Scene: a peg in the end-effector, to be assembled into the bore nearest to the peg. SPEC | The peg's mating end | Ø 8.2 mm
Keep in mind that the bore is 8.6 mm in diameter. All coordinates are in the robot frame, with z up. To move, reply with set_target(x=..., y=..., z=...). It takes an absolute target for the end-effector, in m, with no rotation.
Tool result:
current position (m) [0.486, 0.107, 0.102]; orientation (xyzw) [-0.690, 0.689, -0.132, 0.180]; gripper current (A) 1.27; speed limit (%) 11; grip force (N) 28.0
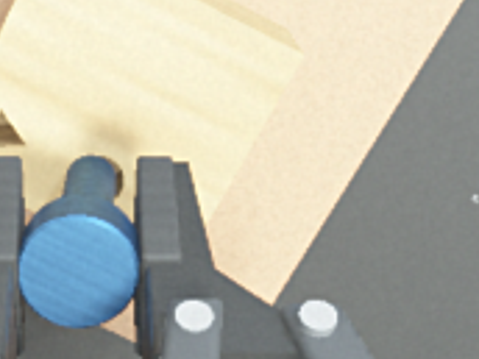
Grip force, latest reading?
28.0 N

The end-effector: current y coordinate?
0.107

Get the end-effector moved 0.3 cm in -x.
set_target(x=0.483, y=0.107, z=0.102)
